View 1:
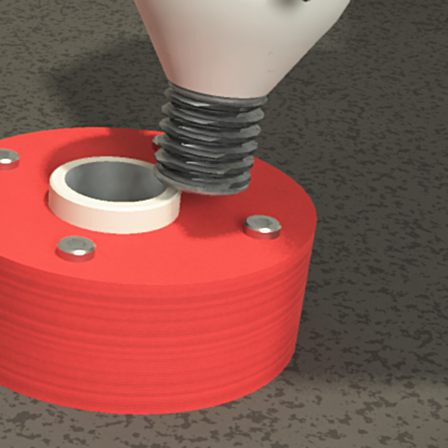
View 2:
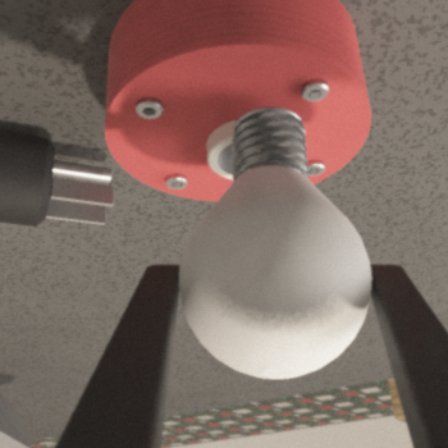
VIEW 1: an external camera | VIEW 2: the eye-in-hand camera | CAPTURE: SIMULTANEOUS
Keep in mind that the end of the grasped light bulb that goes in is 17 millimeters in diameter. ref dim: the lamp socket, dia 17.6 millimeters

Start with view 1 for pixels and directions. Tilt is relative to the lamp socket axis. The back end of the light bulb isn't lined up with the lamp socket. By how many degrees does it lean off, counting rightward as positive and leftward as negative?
+3.5°
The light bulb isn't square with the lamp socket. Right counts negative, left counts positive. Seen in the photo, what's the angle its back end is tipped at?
-3.5°
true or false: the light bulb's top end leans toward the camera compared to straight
false
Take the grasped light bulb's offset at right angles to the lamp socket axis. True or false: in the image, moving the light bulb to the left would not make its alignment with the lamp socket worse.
True
